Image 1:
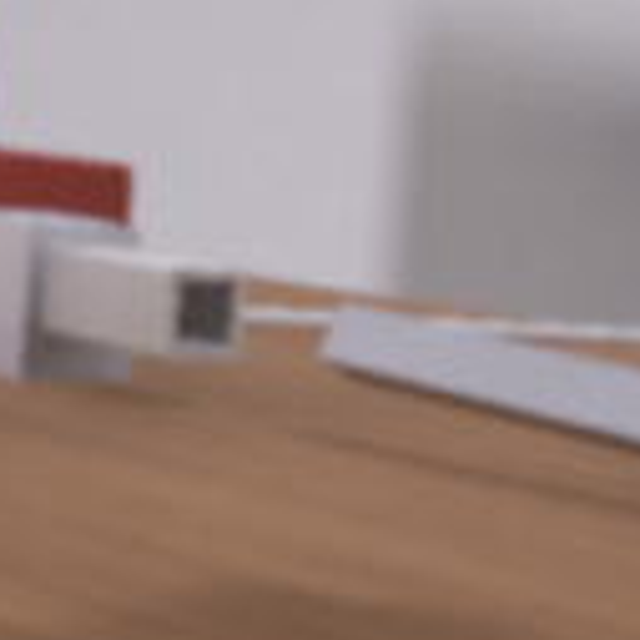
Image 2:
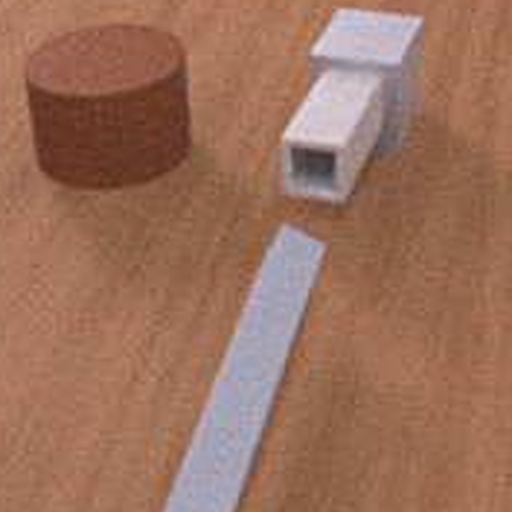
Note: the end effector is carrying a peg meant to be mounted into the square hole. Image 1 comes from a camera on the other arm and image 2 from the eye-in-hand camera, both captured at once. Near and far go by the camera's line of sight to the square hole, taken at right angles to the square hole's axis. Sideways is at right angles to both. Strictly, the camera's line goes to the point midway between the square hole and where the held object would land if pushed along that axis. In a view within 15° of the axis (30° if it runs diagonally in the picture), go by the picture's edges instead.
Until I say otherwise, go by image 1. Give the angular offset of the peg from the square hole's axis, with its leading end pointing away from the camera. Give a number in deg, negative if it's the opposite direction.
-4
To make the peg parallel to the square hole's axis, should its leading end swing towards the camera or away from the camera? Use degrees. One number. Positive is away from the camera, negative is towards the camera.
+4
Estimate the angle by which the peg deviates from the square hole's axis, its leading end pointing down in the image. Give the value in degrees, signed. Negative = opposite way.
-2
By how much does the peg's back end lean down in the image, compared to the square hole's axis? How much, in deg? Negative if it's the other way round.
+2
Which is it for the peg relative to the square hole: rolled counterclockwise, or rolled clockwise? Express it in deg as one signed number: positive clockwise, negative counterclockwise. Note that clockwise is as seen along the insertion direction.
+26
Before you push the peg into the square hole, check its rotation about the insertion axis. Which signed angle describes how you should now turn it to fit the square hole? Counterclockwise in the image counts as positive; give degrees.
+26°
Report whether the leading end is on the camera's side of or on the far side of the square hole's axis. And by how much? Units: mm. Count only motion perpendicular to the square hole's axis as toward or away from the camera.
far side, 4.0 mm
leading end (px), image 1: x=349, y=342
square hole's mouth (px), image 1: x=205, y=314
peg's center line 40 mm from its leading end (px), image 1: x=602, y=404
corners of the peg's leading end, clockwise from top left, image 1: x=343, y=302, x=379, y=328, x=355, y=381, x=318, y=356
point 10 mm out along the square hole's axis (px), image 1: x=254, y=324
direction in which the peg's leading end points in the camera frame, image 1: [-0.79, -0.21, 0.57]
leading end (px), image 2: x=295, y=250
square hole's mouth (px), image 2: x=312, y=170
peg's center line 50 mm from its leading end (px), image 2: x=209, y=480
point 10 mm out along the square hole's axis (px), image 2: x=296, y=200
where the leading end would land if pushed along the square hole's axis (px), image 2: x=334, y=175
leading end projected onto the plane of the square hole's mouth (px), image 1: x=230, y=318
